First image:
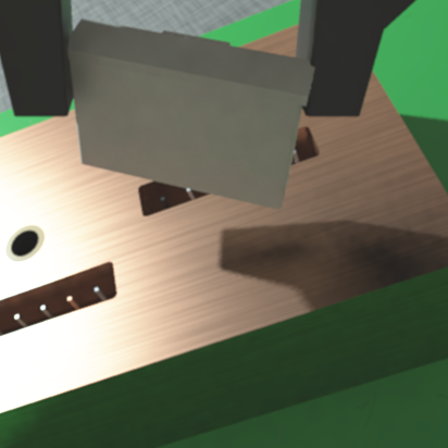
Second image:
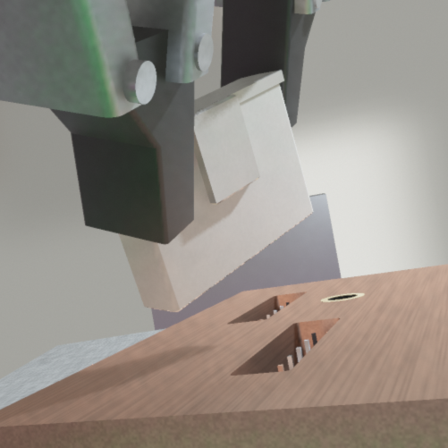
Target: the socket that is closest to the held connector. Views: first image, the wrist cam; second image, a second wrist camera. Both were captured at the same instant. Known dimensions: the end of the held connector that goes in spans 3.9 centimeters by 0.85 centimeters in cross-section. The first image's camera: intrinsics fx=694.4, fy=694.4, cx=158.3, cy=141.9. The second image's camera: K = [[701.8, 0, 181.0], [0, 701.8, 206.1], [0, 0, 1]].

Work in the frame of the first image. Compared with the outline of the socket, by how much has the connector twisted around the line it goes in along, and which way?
Clockwise, 26°.

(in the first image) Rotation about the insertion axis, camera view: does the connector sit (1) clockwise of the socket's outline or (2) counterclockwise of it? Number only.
1

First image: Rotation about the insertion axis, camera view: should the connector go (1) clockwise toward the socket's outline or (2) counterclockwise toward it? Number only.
2

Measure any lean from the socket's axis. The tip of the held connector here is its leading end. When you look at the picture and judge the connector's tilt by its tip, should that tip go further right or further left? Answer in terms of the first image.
The tip should go further right.

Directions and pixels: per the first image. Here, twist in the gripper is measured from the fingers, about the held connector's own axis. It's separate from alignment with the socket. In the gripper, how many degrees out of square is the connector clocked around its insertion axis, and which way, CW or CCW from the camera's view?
17° CW

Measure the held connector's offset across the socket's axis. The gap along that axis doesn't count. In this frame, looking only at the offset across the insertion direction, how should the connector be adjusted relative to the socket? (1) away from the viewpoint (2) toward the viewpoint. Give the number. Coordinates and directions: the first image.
1

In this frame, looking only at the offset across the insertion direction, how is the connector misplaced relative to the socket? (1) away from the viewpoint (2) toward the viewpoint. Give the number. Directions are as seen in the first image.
2

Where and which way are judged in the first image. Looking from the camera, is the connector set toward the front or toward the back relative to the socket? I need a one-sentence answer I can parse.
It is set toward the front.

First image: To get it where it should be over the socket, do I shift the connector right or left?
right

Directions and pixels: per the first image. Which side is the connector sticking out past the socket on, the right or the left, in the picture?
left
